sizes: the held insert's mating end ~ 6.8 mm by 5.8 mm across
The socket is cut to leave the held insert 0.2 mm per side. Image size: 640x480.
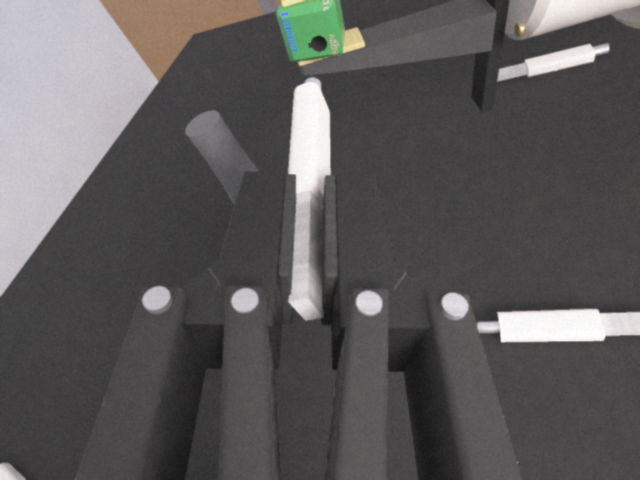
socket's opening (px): (319, 43)
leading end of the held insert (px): (312, 85)
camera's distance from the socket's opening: 16.7 cm
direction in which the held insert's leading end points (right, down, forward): [0.00, -0.80, 0.60]
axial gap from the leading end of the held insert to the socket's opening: 25.9 mm
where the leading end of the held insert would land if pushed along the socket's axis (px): (319, 44)

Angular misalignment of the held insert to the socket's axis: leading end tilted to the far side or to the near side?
far side

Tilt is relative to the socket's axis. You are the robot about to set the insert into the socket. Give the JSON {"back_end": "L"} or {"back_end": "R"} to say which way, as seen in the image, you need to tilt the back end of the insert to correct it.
{"back_end": "L"}

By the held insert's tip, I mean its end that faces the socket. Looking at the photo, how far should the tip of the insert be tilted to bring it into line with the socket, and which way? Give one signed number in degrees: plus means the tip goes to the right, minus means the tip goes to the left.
4.1°
